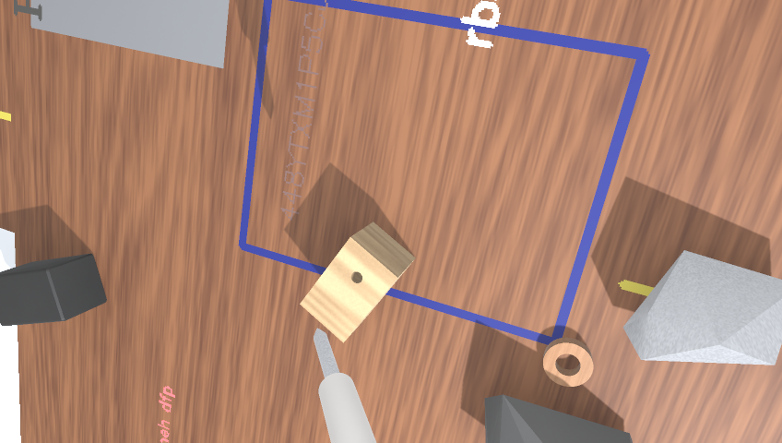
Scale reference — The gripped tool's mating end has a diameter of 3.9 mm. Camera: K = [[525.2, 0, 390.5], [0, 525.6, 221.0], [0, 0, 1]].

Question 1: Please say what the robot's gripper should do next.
Tilt the gripped tool's rear end 33° to the left, pivoting on its tip. Shift the gripped tool 1.3 mm to the left and 3.9 mm toward the top of the picture. Then slide it straight in.
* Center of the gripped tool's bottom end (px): (317, 329)
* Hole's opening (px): (356, 277)
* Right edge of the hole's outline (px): (362, 278)
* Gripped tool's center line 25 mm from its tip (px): (330, 370)
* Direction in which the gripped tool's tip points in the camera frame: [-0.26, -0.22, 0.94]
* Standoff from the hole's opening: 34.9 mm
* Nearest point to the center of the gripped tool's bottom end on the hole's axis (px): (313, 316)
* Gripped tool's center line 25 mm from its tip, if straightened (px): (273, 370)
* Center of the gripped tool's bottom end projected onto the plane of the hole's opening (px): (360, 288)
